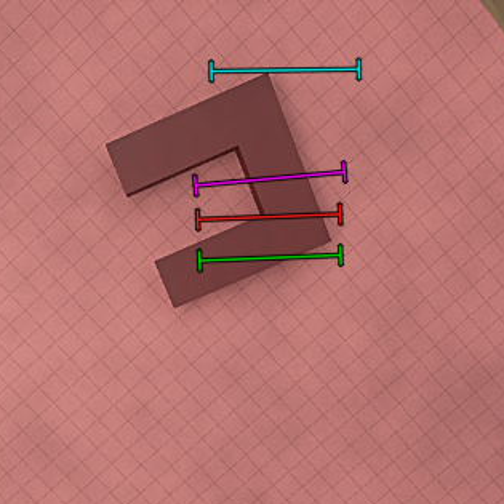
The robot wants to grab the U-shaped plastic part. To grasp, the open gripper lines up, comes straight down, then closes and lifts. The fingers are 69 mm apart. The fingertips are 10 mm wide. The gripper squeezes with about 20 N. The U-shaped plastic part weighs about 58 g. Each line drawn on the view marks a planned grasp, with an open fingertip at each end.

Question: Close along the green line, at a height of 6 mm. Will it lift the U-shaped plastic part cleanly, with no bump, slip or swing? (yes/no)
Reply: no
